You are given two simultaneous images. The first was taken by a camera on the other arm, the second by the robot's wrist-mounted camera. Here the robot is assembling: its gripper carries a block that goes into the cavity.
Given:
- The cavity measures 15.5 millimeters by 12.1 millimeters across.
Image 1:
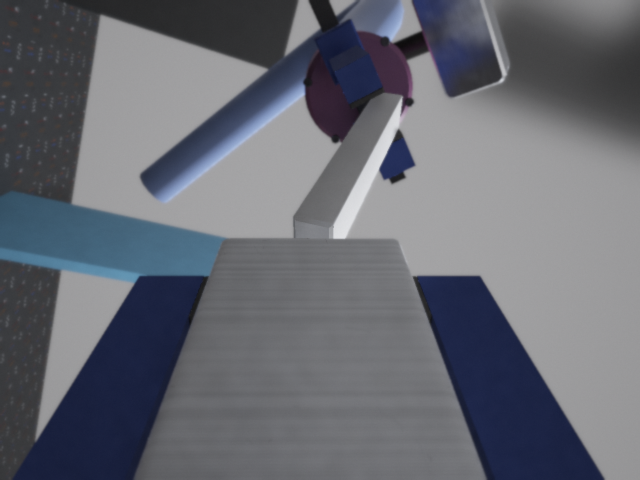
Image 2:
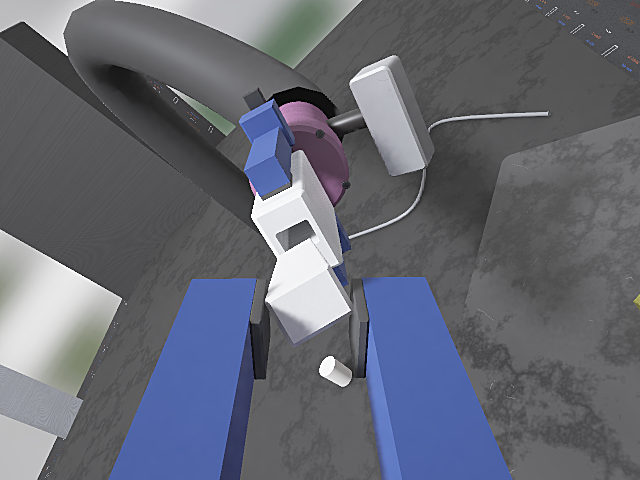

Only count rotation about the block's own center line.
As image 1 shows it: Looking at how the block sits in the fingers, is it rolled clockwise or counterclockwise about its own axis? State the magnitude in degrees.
clockwise, 30°
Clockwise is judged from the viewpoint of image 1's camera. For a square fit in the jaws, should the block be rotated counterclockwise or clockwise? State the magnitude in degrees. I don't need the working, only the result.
counterclockwise, 30°
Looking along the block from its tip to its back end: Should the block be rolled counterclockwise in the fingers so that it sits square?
yes
